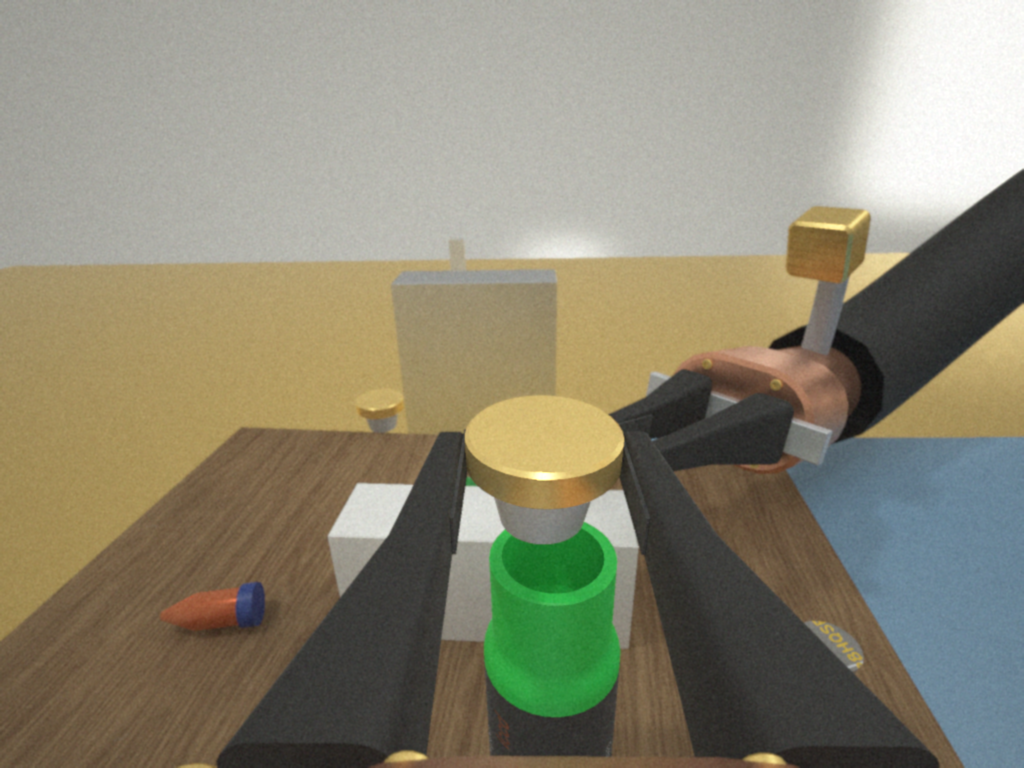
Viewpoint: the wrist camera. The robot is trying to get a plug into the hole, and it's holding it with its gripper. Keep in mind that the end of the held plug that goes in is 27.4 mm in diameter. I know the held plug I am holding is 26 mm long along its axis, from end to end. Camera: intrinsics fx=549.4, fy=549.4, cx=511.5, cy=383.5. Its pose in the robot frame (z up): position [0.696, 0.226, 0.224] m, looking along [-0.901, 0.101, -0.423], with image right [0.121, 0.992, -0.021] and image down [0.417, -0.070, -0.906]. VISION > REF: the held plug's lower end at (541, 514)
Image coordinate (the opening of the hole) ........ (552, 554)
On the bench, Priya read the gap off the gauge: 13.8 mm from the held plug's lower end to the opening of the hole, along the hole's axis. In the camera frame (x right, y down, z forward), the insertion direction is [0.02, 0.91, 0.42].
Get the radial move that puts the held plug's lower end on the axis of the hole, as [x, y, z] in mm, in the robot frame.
[0.1, 3.1, 0.0]
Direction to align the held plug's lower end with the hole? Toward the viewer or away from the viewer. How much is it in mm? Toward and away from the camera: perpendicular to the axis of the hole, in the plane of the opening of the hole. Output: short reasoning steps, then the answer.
Leading end at (541, 514), hole at (552, 554)
Gap along the axis ≈ 13.8 mm
Pushed straight in, it lands at (541, 555)
Its miss has a component of 1.3 px toward the viewer
Scale that way ≈ 2.57 px/mm
Offset = 1.3 / 2.57 = 0.5 mm
Answer: 0.5 mm away
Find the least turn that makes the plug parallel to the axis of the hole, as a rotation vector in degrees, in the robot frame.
[1, -1, 0]
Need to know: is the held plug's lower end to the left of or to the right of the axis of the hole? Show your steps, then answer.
Leading end at (541, 514), hole at (552, 554)
Gap along the axis ≈ 13.8 mm
Pushed straight in, it lands at (541, 555)
Its miss has a component of 11.0 px to the left
Scale that way ≈ 3.66 px/mm
Offset = 11.0 / 3.66 = 3.0 mm
Answer: left
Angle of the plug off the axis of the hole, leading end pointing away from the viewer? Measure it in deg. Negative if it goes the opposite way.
1
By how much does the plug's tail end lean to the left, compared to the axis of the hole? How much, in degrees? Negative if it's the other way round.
-1
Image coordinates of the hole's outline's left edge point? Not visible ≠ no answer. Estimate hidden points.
(501, 553)
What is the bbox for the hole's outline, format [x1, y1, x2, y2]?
[501, 521, 603, 593]
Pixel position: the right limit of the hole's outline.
(604, 555)
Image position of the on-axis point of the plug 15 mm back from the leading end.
(542, 467)
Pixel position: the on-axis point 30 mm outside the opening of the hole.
(553, 461)
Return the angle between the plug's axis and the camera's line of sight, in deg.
51
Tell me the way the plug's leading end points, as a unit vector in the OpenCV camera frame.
[0.00, 0.90, 0.44]
